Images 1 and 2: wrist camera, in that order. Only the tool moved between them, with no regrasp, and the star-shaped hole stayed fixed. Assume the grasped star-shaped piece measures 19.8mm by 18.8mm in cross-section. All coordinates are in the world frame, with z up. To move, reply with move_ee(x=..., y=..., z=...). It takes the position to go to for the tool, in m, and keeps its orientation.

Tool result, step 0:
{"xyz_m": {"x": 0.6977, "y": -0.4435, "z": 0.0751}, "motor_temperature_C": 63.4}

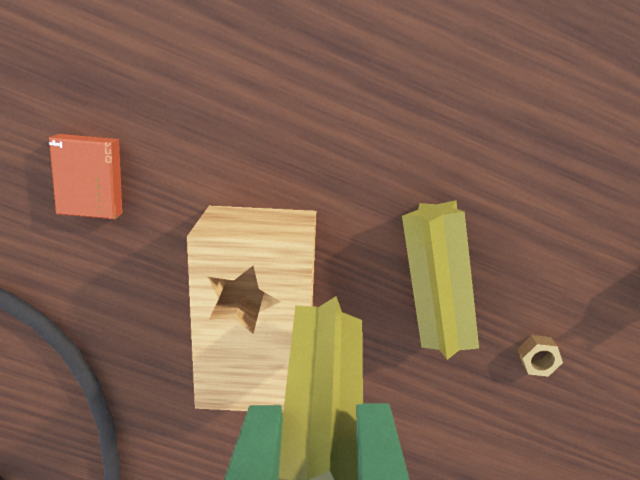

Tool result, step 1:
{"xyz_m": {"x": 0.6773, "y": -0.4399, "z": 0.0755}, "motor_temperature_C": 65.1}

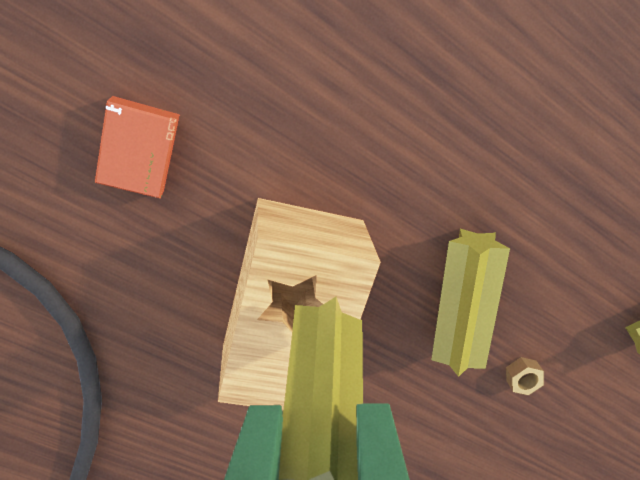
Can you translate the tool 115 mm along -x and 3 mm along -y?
move_ee(x=0.5623, y=-0.4429, z=0.0755)

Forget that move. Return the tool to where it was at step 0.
move_ee(x=0.6977, y=-0.4435, z=0.0751)
